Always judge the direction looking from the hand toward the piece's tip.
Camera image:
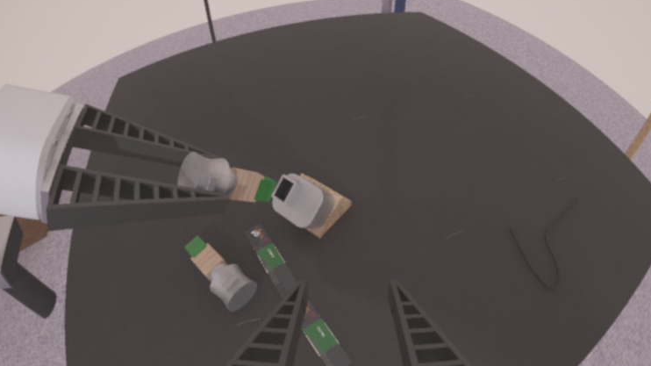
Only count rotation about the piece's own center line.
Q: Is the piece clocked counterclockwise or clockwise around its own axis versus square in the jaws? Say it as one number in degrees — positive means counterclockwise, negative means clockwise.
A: +22.5

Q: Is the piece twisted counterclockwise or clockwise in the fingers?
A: Counterclockwise
